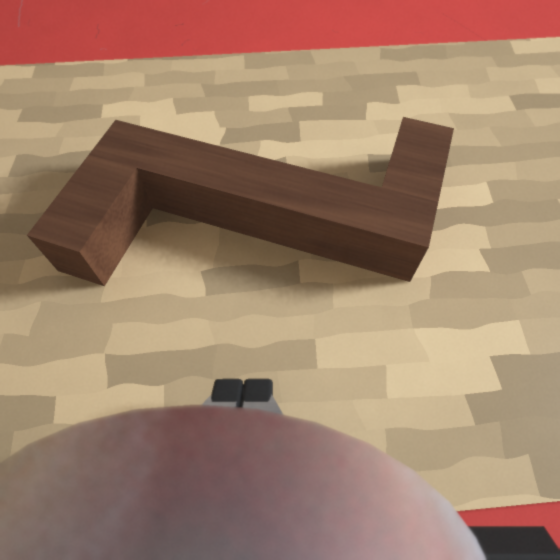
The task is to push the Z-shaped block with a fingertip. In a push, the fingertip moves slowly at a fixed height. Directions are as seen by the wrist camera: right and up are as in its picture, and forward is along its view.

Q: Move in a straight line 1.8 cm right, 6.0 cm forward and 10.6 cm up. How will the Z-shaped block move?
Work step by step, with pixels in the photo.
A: The push goes from (244, 402) to (298, 112).
In the photo, it goes mostly up.
The center of mass is at (258, 198).
The push's line passes right of the center of mass.
Pushing up, right of the center of mass, turns it counterclockwise.
Answer: It slides, and turns counterclockwise by about 35° (seen from above).
